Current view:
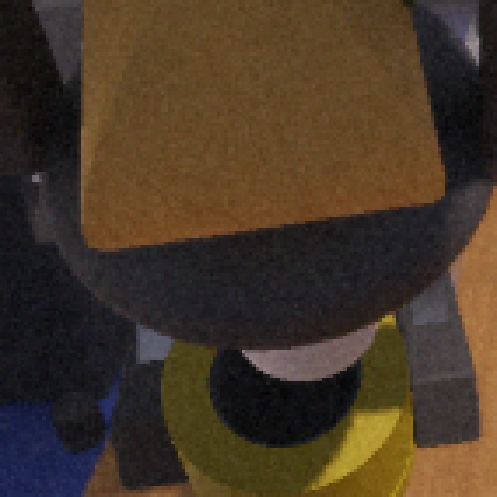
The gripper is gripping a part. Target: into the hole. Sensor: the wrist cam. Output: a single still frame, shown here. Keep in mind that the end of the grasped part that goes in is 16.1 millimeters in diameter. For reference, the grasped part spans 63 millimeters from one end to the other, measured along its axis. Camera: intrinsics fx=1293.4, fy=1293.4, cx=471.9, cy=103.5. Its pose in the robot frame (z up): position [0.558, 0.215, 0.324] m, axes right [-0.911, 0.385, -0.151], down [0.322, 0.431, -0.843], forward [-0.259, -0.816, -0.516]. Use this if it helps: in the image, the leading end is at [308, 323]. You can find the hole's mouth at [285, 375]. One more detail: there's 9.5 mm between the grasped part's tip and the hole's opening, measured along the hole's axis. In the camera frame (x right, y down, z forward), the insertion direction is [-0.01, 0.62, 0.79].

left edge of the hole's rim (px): [215, 393]
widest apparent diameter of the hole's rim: 144 px
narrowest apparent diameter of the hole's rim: 126 px
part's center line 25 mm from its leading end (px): [283, 195]
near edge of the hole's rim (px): [298, 440]
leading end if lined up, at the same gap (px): [276, 336]
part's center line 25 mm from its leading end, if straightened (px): [283, 195]
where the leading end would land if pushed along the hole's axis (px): [316, 363]
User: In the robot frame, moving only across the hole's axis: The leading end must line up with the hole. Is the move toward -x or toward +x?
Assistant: +x
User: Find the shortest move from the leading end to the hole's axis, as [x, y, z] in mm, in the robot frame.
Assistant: [3.8, 0.1, 0.0]
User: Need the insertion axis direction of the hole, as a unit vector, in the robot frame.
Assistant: [0.00, -0.38, -0.93]
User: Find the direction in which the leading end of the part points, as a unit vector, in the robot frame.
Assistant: [0.00, -0.38, -0.93]
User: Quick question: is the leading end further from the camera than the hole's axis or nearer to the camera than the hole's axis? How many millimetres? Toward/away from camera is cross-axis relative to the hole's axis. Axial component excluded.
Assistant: further, 0.6 mm
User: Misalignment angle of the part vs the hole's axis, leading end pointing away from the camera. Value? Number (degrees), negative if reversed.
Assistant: 0
